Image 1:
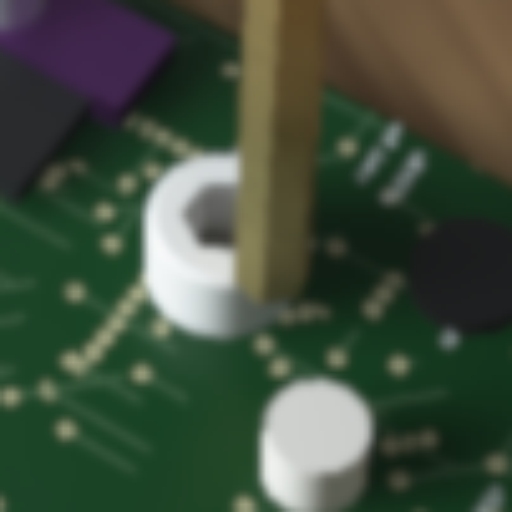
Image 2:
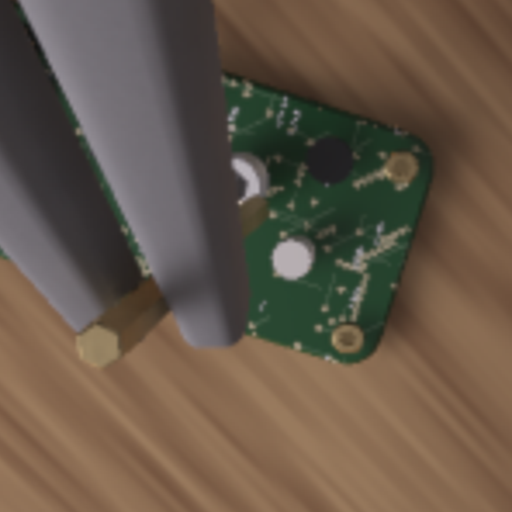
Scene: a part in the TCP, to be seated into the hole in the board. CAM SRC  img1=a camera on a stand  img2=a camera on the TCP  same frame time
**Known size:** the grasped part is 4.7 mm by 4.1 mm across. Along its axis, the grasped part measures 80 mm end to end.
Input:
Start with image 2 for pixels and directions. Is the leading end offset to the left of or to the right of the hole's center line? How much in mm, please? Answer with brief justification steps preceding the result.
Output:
Leading end at (256, 208), hole at (231, 186)
Gap along the axis ≈ 0.2 mm
Pushed straight in, it lands at (256, 207)
Its miss has a component of 23.5 px right
Scale that way ≈ 6.28 px/mm
Offset = 23.5 / 6.28 = 3.7 mm
Answer: Right, 3.7 mm
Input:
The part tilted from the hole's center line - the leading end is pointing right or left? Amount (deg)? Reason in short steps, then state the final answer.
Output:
Leading end at (256, 208)
50 mm back along its center line: (179, 275)
If it were straight, that would be at (179, 275)
The difference has a component of 0.0 px right
At about 8.49 px/mm, that's 0.0 / 8.49 = 0.0 mm
Its rear end leans asin(0.0 / 50) = 0° that way
Answer: 0 degrees
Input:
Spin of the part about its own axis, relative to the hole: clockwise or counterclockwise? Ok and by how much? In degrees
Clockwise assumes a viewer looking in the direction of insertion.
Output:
Counterclockwise, 19 degrees
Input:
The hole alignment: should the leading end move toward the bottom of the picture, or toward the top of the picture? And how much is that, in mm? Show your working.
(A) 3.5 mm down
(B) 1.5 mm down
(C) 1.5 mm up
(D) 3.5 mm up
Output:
Leading end at (256, 208), hole at (231, 186)
Gap along the axis ≈ 0.2 mm
Pushed straight in, it lands at (256, 207)
Its miss has a component of 21.7 px toward the bottom of the picture
Scale that way ≈ 6.26 px/mm
Offset = 21.7 / 6.26 = 3.5 mm
Answer: D
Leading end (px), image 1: (270, 275)
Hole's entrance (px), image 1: (225, 215)
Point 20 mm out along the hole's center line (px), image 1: (232, 34)
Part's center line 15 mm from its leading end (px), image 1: (278, 144)
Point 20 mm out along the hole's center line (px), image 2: (203, 205)
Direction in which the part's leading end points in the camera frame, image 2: [0.00, -0.26, 0.97]
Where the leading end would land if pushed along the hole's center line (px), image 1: (270, 277)
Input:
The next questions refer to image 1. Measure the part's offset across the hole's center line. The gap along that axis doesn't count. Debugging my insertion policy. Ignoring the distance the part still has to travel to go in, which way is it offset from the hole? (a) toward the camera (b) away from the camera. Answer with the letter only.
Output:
a
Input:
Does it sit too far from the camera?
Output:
No.
